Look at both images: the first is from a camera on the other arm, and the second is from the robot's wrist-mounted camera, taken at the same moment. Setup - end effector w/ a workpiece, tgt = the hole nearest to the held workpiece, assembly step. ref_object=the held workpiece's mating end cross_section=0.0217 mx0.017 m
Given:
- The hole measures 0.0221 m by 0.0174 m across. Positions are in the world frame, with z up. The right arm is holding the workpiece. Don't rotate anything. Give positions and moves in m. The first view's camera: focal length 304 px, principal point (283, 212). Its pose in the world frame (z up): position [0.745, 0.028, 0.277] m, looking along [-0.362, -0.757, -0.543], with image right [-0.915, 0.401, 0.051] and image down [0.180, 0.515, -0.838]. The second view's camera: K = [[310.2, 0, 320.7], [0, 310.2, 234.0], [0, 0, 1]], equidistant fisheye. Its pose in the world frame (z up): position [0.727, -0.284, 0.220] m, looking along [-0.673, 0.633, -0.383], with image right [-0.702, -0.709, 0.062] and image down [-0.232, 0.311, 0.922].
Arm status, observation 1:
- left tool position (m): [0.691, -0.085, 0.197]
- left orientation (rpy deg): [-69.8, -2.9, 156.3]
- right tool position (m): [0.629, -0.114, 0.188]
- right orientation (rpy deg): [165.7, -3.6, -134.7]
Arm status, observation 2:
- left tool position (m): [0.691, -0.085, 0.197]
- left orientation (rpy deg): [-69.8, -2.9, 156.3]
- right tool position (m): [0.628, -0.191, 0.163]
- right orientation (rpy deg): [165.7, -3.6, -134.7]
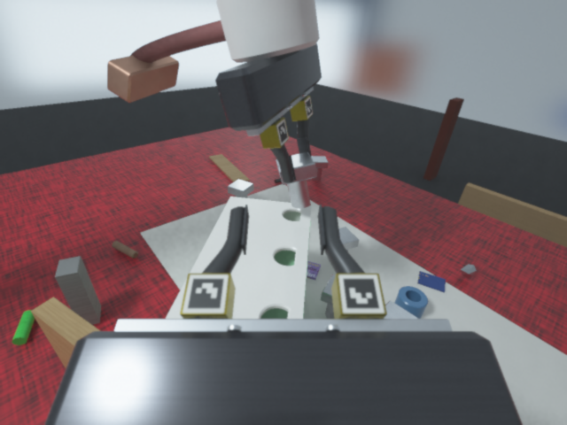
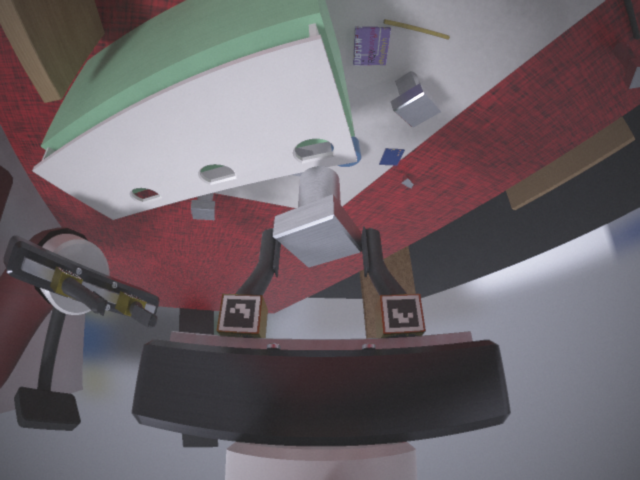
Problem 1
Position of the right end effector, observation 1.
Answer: [0.629, -0.114, 0.188]
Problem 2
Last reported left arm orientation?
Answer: [-69.8, -2.9, 156.3]
